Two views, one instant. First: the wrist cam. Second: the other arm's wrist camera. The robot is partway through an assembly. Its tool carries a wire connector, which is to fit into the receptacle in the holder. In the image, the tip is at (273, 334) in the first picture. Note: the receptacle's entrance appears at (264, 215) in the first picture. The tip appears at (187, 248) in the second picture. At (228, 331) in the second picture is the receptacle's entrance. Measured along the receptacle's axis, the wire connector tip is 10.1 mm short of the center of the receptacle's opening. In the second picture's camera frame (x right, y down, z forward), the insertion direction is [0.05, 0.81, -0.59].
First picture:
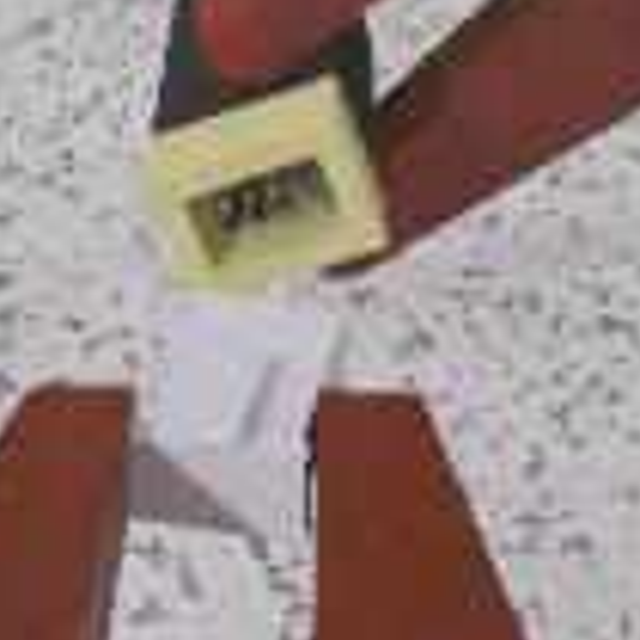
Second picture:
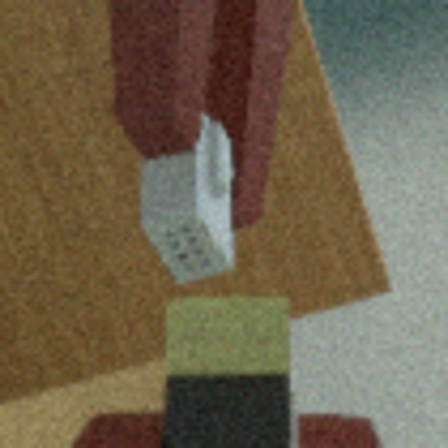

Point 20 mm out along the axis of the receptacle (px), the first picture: (257, 356)
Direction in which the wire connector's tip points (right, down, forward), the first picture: [0.22, -0.40, 0.89]
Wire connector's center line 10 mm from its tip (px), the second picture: (187, 182)
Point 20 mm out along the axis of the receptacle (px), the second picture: (227, 167)
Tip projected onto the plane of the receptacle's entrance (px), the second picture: (185, 335)
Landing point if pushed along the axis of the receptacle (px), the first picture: (276, 264)
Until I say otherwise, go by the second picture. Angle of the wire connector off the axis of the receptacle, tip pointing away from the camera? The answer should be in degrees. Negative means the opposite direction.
-14
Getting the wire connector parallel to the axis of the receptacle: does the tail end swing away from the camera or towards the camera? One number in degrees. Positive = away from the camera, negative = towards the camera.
-14
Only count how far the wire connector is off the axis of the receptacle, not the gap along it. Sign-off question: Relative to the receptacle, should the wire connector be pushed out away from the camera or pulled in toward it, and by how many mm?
In toward the camera, 0.8 mm
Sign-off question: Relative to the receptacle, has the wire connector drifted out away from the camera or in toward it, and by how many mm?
Out away from the camera, 0.8 mm
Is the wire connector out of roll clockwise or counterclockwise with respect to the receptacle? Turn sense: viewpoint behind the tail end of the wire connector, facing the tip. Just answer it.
Clockwise
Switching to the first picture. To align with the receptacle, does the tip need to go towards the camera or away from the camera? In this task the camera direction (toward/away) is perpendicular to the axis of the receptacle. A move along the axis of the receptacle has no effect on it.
Towards
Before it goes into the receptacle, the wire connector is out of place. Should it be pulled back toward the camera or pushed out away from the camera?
Pulled back
